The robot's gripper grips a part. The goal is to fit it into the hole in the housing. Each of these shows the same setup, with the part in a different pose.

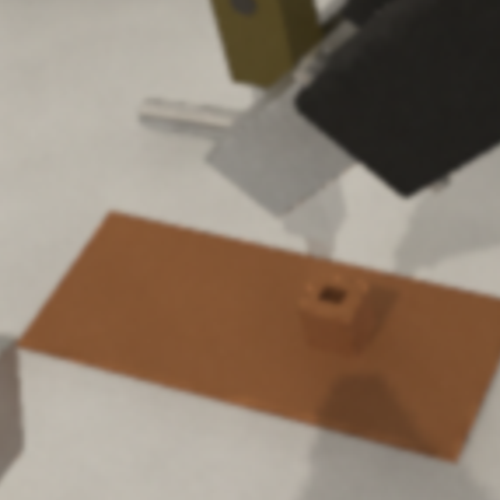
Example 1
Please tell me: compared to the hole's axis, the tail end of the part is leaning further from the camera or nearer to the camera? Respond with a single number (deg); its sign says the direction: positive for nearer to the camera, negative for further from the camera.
0

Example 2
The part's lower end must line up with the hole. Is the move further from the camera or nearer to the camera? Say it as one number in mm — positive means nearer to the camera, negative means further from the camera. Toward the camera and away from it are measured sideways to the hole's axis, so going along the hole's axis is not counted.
0.0

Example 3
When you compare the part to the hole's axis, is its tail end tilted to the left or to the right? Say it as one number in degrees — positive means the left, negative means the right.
0

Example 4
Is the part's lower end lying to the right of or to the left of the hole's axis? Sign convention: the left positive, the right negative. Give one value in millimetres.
0.0
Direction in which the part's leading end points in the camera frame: [0.11, 0.68, 0.72]

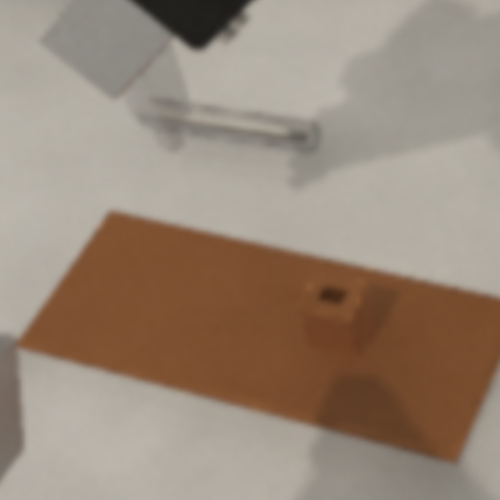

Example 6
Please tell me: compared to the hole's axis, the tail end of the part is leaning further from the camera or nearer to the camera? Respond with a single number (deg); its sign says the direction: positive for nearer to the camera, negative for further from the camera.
0

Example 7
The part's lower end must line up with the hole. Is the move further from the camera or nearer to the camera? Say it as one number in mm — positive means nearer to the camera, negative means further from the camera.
21.7

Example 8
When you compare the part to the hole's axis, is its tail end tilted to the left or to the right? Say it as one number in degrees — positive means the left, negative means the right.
0

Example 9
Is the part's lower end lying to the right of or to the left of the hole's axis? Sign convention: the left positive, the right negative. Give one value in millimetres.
17.7
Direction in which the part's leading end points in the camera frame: [0.10, 0.68, 0.72]

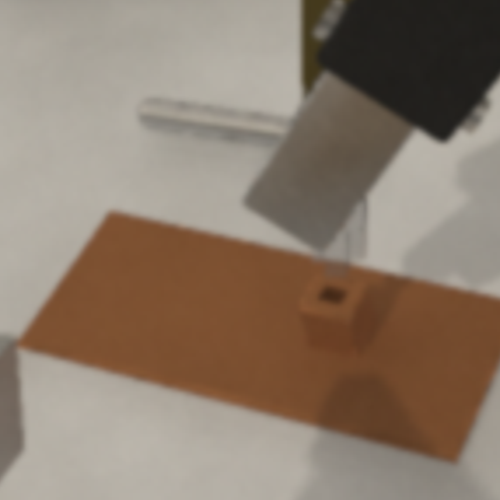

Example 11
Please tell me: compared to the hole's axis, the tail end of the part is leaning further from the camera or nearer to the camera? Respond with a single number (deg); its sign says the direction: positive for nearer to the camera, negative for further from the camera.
6

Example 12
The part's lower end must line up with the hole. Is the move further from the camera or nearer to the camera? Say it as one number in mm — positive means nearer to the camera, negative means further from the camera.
-0.8

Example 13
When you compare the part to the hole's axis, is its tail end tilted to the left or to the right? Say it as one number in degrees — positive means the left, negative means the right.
-8

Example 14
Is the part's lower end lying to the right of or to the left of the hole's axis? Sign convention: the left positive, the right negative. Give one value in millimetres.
-1.3
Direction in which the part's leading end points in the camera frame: [-0.06, 0.63, 0.77]

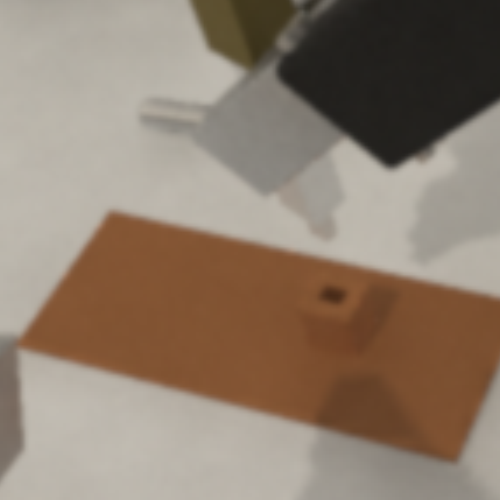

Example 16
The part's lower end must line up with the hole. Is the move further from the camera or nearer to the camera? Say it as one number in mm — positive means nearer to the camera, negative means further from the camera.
-0.8

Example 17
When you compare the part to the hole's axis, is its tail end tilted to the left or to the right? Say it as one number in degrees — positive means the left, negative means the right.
5

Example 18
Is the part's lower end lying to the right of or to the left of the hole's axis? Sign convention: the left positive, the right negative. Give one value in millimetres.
-1.0
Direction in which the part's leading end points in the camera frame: [0.19, 0.67, 0.71]

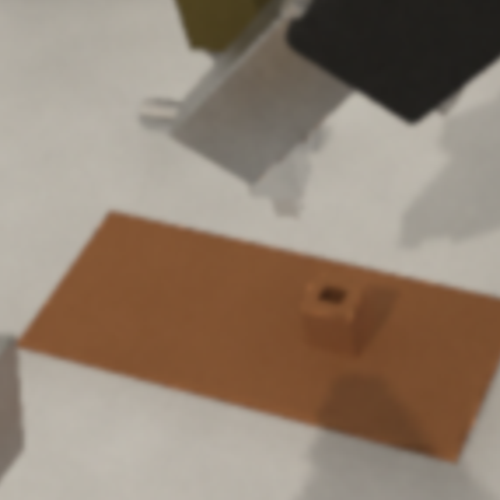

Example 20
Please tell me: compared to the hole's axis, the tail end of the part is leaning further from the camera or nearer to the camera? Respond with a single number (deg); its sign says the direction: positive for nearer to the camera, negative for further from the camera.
4

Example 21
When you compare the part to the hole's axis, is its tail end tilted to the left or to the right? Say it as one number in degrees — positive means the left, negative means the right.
1

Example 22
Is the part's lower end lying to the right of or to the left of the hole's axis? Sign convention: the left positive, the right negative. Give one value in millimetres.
3.3
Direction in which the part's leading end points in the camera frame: [0.11, 0.63, 0.77]
